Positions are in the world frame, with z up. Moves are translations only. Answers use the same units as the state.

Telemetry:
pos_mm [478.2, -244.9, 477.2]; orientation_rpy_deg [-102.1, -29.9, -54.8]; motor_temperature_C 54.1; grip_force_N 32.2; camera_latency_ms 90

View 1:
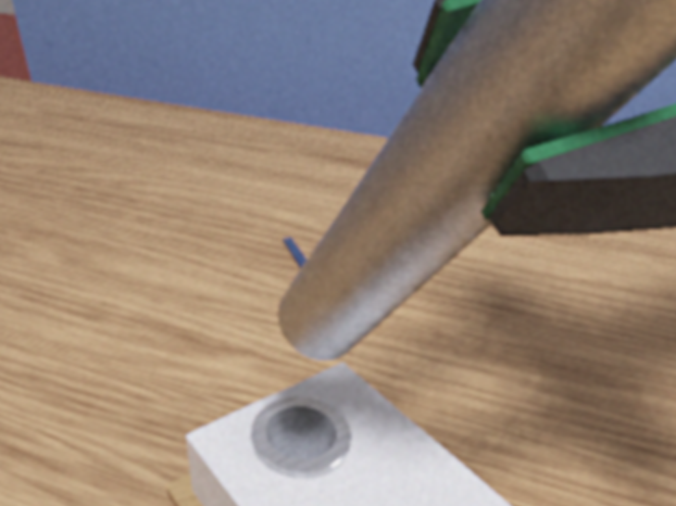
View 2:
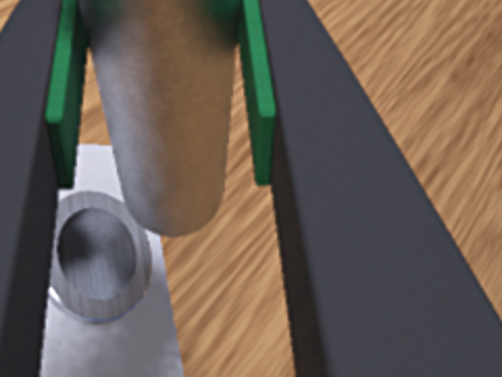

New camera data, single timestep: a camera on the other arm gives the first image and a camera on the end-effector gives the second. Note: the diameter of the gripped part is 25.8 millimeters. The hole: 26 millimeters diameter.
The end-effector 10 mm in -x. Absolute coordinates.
[468.2, -244.9, 477.2]
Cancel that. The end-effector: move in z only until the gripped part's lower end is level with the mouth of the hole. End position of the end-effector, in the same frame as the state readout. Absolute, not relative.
[478.2, -244.9, 424.2]
